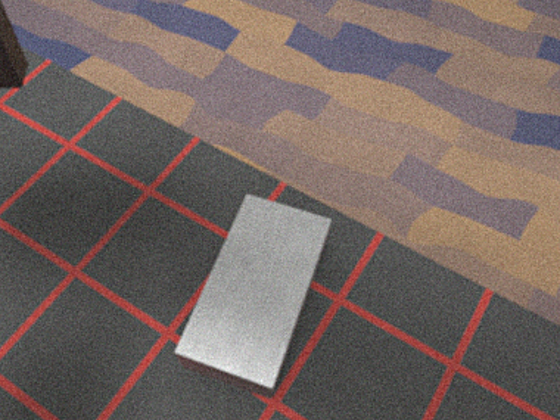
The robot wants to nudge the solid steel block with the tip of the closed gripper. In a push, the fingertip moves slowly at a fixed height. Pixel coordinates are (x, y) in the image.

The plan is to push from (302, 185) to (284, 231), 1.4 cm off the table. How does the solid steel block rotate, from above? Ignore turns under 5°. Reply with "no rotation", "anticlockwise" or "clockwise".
no rotation
